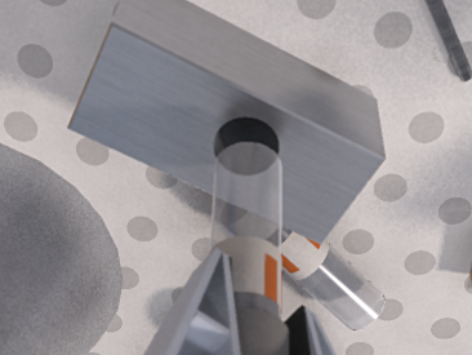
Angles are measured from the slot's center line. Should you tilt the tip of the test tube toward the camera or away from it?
away

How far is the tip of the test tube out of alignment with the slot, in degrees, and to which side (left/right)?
2 degrees, left

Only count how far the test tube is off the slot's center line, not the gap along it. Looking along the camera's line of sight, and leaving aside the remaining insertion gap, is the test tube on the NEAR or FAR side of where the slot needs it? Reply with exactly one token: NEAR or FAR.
NEAR

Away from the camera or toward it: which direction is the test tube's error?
Toward the camera.

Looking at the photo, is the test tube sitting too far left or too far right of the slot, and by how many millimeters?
Too far right, 0.8 mm
